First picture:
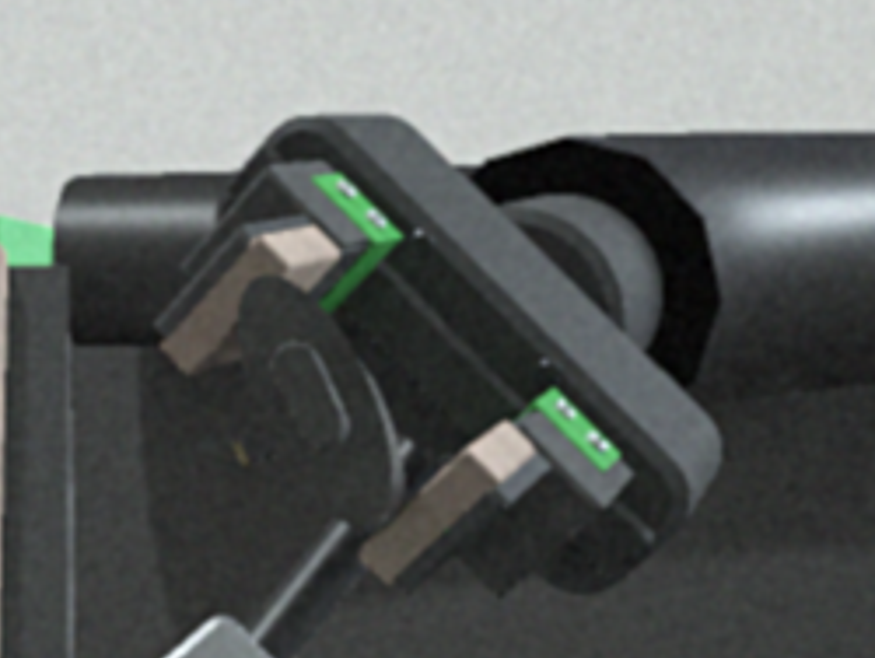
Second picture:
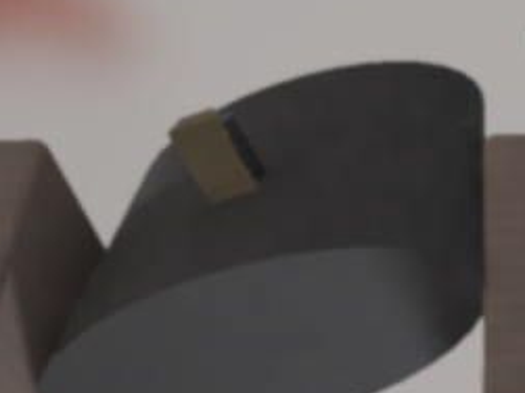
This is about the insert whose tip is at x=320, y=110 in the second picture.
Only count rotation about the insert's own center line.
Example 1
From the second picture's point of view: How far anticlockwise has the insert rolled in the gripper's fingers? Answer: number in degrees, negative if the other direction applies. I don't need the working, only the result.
19
